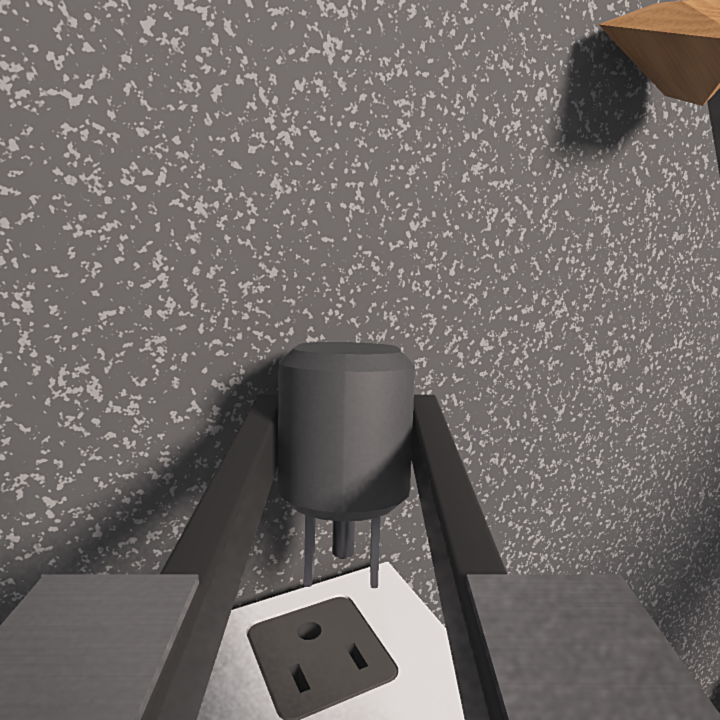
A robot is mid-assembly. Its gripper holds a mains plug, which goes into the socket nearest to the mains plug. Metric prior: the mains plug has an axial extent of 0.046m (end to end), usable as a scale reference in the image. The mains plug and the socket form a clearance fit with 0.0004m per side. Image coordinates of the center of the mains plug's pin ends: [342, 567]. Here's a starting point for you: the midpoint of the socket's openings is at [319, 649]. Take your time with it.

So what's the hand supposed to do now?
Tilt the mains plug's rear end 2° left and 10° towards the camera, pivoting on its tip. Twist it 26° counterclockwise, as seen from its rear end. Shift the mains plug 5.1 mm left and 1.0 mm towards the camera. Then push it straight in.

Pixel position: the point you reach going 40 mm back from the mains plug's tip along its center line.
[347, 375]

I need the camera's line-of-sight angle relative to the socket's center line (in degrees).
47°

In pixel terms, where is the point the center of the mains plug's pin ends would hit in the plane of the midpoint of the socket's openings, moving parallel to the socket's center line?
[343, 644]

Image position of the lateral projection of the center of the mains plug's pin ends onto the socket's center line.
[317, 572]
